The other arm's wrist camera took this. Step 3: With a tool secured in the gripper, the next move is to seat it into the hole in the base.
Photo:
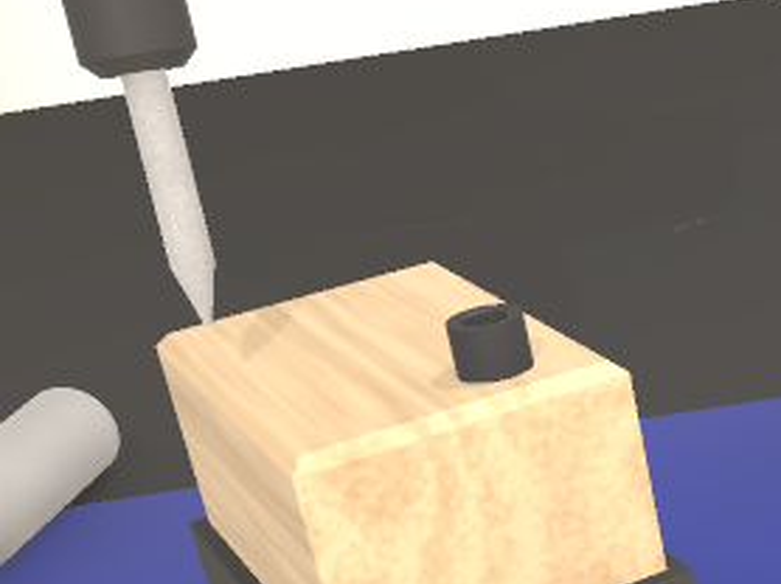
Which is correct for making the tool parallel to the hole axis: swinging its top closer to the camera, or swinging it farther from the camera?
closer
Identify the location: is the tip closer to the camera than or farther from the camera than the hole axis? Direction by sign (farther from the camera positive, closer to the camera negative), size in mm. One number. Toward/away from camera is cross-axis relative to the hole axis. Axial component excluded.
+17.2
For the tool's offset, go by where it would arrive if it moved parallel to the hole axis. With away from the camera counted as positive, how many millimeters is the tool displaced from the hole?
17.2 mm
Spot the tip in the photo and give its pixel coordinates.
(208, 325)
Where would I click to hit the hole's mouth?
(484, 317)
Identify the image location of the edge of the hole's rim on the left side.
(460, 322)
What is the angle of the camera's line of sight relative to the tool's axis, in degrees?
85
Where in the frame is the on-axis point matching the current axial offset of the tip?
(482, 309)
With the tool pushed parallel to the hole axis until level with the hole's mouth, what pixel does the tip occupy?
(210, 333)
